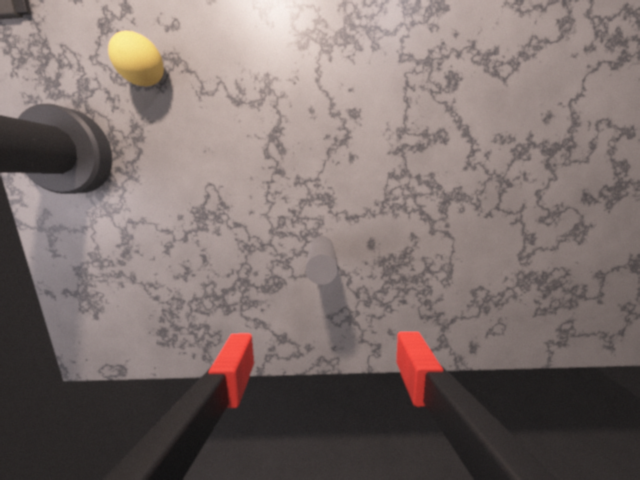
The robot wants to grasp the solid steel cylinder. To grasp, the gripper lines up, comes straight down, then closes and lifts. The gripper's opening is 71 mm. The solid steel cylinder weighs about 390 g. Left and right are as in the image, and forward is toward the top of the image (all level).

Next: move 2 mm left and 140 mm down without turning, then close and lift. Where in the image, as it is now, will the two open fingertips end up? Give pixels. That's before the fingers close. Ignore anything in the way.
(287, 263) and (356, 262)

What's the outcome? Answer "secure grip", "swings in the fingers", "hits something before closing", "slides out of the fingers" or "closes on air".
secure grip
